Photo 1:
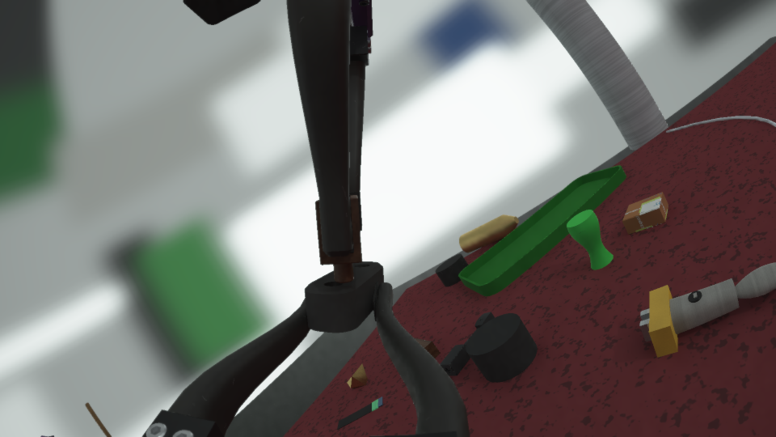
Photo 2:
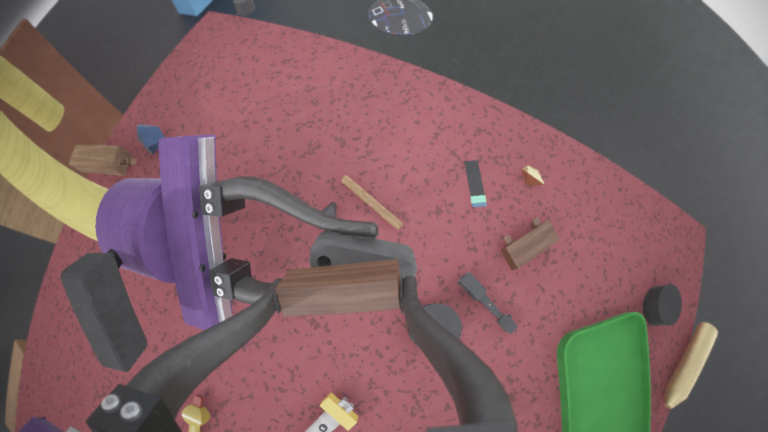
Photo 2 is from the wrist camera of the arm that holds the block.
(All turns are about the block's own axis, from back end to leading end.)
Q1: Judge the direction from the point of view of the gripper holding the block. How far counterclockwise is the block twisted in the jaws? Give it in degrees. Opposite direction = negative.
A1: 4

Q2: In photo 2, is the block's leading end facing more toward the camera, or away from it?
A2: away

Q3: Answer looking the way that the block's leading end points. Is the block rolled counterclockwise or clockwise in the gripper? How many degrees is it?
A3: 4 deg counterclockwise

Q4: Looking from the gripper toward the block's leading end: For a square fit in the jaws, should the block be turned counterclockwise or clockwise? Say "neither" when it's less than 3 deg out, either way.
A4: clockwise
